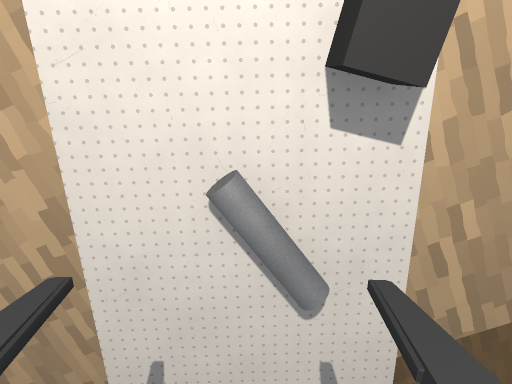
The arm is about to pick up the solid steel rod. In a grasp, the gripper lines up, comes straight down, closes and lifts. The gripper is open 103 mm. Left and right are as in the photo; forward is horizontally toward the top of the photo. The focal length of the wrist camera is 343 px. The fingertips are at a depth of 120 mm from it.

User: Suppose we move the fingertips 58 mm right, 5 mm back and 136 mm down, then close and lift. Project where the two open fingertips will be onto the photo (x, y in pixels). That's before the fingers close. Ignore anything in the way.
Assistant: [246, 179] and [386, 181]

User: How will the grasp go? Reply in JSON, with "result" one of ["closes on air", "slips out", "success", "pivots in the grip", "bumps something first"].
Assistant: {"result": "bumps something first"}

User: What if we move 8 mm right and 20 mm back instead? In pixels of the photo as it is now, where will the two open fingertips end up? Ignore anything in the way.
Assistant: [106, 328] and [384, 330]

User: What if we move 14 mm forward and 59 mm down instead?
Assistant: [127, 189] and [333, 191]

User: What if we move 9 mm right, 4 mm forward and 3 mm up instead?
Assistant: [94, 276] and [397, 278]

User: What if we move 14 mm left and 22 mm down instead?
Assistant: [66, 250] and [316, 252]
